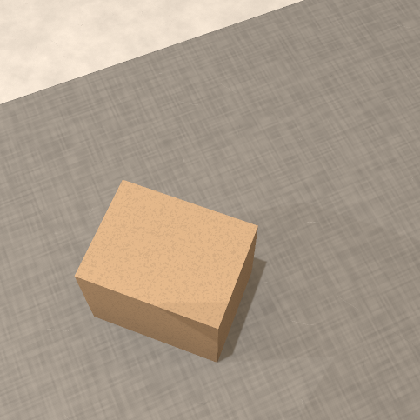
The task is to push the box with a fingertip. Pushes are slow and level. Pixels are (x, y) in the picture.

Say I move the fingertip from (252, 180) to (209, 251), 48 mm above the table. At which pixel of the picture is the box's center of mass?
(171, 273)

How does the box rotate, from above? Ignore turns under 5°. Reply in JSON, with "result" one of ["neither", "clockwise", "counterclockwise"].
{"result": "clockwise"}
